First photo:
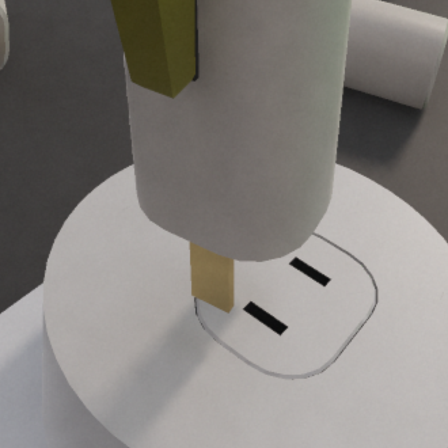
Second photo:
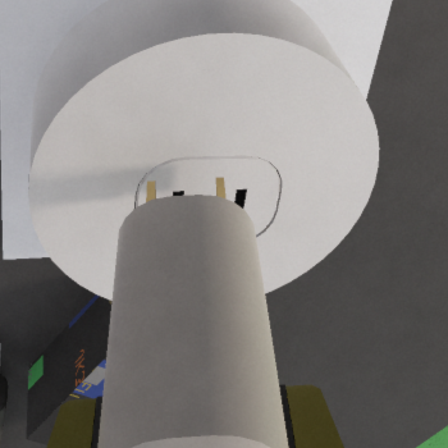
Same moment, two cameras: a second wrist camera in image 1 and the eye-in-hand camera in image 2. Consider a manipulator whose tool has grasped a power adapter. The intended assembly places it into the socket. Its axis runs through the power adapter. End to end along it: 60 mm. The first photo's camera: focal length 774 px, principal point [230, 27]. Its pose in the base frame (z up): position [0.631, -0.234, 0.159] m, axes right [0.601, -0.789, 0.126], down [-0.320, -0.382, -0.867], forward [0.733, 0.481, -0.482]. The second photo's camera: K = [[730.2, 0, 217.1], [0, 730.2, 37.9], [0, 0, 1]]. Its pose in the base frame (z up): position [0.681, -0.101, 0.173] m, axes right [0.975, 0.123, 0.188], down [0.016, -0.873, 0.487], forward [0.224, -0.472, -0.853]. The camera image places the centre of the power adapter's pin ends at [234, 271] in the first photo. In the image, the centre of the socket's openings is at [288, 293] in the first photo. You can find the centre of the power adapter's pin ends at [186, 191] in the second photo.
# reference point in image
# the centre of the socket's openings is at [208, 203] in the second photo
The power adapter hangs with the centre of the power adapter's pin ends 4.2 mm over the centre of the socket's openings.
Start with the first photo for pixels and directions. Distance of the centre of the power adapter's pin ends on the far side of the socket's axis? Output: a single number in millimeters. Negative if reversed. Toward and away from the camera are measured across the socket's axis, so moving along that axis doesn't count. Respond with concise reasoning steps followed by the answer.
The first photo: leading end at [234, 271], socket at [288, 293]
The second photo: leading end at [186, 191], socket at [208, 203]
Let g be the gap along the axis, d the offset away from the first photo's camera, and s the offset to the right in the first photo
s ≈ -8.9 mm
In the first photo it looks 1.0 mm out along the axis: 0.69 g + 0.73 d + 0.04 s = 1.0
In the second photo it looks -3.5 mm across the axis (right is positive): 0.99 d + 0.15 s = -3.5
Solving: g = 4.3 mm, d = -2.2 mm
Answer: -2.2
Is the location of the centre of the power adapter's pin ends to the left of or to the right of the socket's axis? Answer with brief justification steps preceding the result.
Leading end at [234, 271], socket at [288, 293]
Gap along the axis ≈ 4.2 mm
Pushed straight in, it lands at [230, 290]
Its miss has a component of 57.4 px left
Scale that way ≈ 6.46 px/mm
Offset = 57.4 / 6.46 = 8.9 mm
Answer: left
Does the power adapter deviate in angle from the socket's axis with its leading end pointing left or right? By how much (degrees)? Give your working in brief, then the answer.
Leading end at [234, 271]
30 mm back along its center line: [234, 120]
If it were straight, that would be at [262, 111]
The difference has a component of 24.6 px left
At about 7.55 px/mm, that's 24.6 / 7.55 = 3.3 mm
Its tail end leans asin(3.3 / 30) = 6° that way, so its leading end points right
Answer: 6° right
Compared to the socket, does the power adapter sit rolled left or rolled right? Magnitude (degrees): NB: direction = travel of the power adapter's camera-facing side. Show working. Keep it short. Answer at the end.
Across its leading end, its midline runs from [216, 263] to [252, 279]
Matched to the socket, that would run from [217, 261] to [250, 281]
So it's rolled about 8° right
Answer: 8° right
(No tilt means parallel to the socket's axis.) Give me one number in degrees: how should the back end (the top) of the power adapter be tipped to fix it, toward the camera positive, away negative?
-6°
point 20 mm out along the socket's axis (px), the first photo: [311, 196]
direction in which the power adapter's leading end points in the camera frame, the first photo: [0.00, 0.83, 0.55]
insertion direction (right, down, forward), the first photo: [-0.13, 0.87, 0.48]
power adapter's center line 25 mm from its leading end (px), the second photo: [189, 291]
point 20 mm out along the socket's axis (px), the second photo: [228, 281]
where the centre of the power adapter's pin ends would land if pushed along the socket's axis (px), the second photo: [182, 177]
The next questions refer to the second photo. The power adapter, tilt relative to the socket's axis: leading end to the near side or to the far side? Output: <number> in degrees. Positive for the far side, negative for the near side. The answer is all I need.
+5
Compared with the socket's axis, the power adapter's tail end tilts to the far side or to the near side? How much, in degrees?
5° to the near side
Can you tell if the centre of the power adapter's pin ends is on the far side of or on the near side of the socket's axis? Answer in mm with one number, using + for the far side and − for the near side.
-8.4
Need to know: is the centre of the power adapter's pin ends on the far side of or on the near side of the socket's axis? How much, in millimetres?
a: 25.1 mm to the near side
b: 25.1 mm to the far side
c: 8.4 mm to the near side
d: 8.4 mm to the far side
c
